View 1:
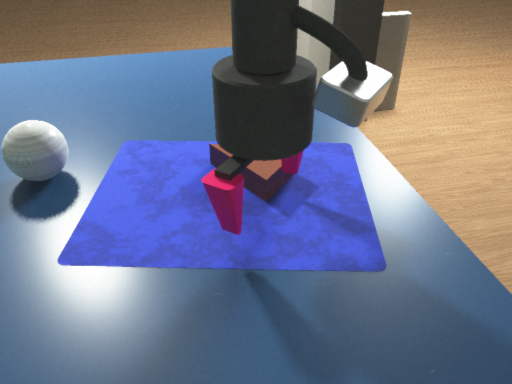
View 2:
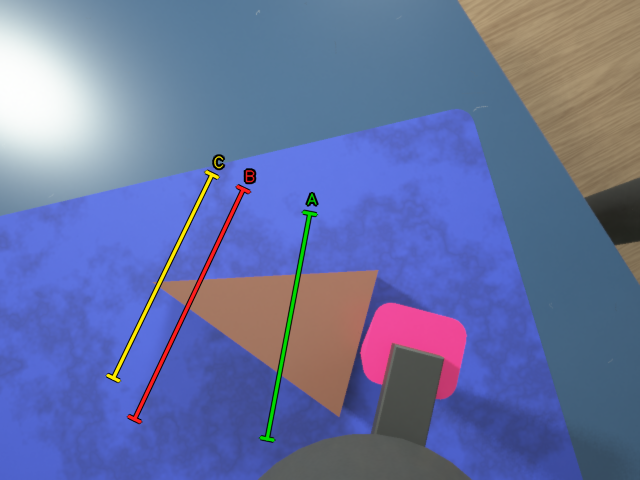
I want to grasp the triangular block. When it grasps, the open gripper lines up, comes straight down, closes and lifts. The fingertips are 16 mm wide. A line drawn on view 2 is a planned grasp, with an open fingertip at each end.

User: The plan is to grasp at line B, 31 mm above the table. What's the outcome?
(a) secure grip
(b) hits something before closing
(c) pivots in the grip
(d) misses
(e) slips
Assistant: d
